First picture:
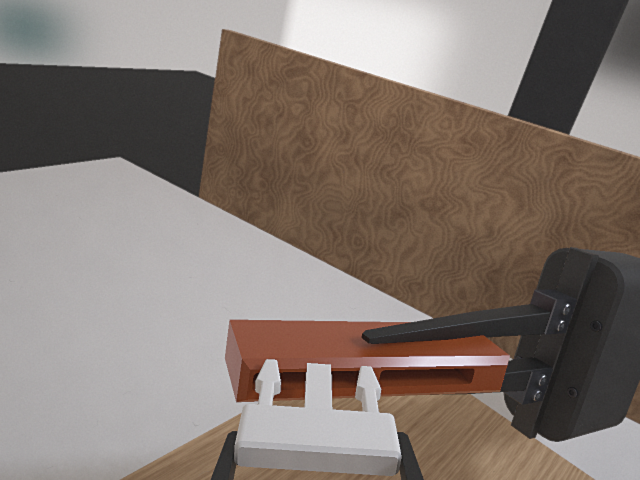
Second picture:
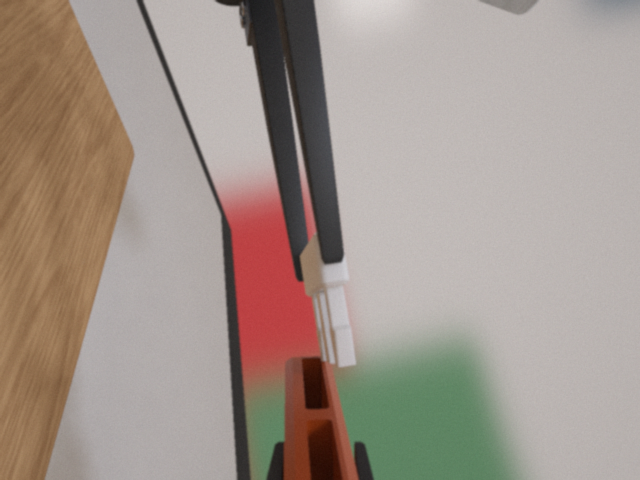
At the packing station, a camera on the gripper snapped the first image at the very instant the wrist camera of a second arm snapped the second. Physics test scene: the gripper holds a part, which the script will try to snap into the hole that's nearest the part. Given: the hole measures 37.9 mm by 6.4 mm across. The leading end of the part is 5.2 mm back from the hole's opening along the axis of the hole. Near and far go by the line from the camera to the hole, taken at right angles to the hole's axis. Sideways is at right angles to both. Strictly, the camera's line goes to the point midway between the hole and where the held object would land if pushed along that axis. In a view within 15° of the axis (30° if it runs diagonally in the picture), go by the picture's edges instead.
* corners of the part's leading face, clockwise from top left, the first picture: (265, 359), (372, 366), (370, 380), (264, 372)
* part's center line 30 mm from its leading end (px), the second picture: (321, 263)
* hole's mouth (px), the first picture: (310, 380)

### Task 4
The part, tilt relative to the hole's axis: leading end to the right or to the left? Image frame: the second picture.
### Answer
right

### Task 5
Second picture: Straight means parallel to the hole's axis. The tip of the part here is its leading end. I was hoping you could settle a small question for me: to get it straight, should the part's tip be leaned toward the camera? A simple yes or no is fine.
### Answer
No
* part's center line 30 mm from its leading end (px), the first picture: (317, 441)
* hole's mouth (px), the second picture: (313, 380)

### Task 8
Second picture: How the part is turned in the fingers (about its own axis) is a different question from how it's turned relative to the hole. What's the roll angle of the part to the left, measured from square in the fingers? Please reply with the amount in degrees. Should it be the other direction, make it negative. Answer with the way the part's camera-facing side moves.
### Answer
+4.3

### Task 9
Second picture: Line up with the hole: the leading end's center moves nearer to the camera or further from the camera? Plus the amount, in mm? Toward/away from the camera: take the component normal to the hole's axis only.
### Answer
nearer, 0.6 mm

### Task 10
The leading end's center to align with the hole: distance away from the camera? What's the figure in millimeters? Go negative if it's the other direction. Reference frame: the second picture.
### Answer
-0.6
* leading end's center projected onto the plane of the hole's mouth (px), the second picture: (337, 379)
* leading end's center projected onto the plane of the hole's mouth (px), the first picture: (313, 361)
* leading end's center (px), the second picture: (336, 362)
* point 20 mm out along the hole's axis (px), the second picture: (312, 314)
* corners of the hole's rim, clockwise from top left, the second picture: (301, 358), (320, 357), (329, 408), (305, 409)

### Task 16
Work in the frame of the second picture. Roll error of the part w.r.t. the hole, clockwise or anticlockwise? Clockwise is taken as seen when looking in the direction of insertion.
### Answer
anticlockwise
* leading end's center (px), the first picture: (318, 369)

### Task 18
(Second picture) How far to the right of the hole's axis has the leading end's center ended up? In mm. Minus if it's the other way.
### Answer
+6.9

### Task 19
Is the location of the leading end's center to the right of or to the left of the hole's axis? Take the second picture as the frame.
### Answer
right
